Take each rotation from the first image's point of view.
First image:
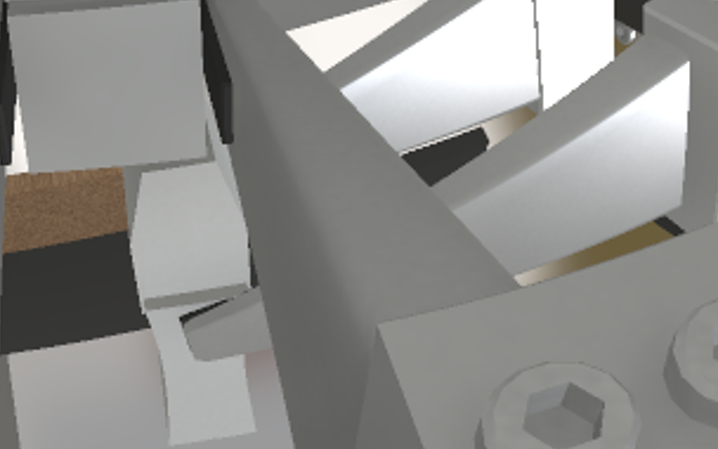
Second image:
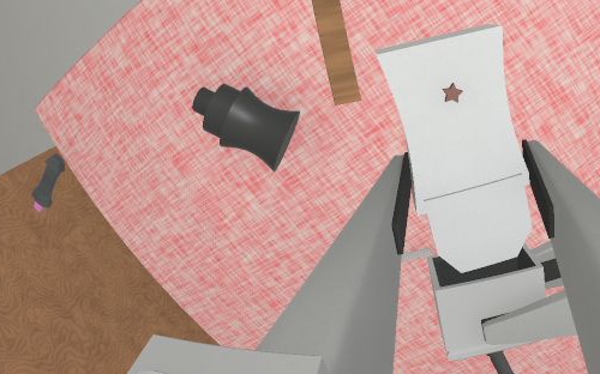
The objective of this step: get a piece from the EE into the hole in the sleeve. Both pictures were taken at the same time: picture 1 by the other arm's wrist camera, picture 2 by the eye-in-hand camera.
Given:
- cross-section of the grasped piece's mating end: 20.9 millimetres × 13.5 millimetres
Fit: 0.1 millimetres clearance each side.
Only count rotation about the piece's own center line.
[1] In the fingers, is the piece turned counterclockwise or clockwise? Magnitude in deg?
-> Clockwise, 10°
